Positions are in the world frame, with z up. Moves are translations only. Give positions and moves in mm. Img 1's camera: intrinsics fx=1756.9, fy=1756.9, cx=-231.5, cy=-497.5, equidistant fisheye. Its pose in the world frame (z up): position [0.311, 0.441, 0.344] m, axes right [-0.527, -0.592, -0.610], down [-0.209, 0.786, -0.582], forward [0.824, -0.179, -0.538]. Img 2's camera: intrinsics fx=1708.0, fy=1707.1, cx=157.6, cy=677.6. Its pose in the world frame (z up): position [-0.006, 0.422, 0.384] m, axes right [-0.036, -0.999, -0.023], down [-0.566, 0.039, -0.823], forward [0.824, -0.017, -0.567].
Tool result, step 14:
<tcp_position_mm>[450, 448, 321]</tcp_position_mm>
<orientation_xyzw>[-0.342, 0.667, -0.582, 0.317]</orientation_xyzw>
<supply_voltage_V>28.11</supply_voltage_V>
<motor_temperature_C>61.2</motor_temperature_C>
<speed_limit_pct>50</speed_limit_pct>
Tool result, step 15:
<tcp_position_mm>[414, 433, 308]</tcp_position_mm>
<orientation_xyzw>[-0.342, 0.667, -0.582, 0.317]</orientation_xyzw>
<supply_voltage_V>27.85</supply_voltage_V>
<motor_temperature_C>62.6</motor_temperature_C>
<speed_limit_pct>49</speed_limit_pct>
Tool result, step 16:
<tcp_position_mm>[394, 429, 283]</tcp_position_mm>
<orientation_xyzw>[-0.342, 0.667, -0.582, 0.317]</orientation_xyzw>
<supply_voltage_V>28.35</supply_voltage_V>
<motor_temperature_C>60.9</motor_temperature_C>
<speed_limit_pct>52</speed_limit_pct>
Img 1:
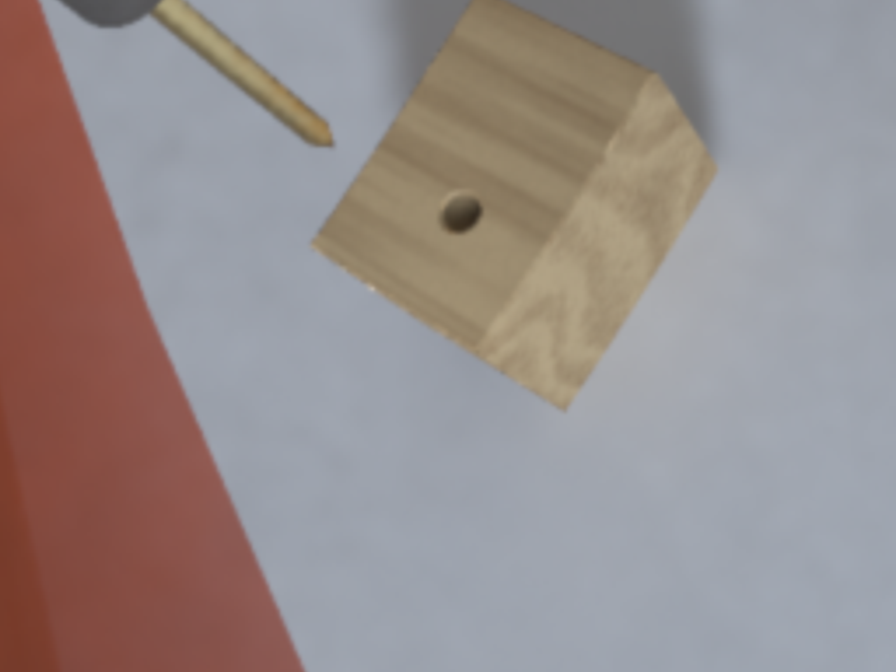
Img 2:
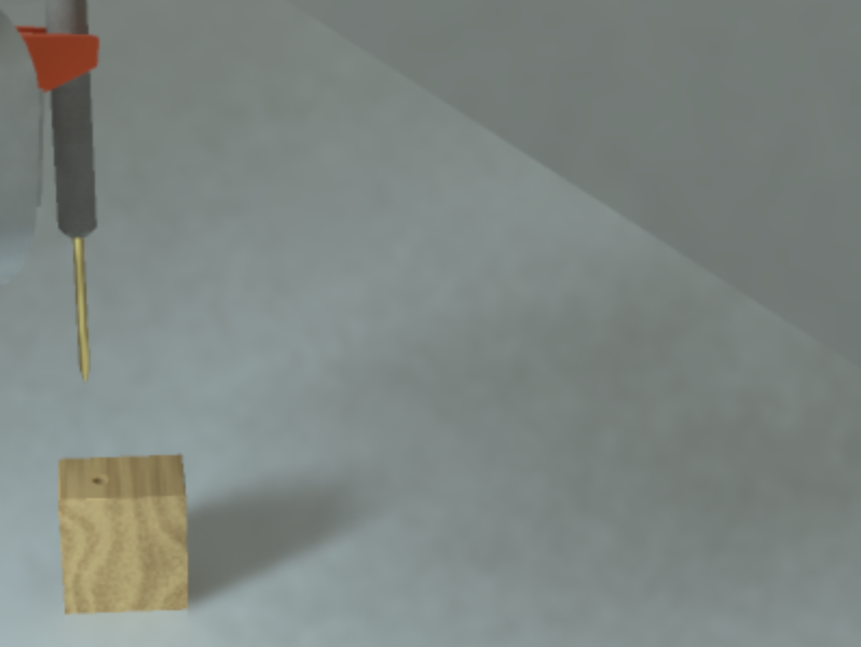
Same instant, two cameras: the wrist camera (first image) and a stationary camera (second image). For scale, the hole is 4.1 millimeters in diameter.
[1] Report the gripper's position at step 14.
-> [450, 448, 321]
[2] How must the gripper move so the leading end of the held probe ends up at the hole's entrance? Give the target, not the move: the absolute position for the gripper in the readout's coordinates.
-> [392, 426, 257]
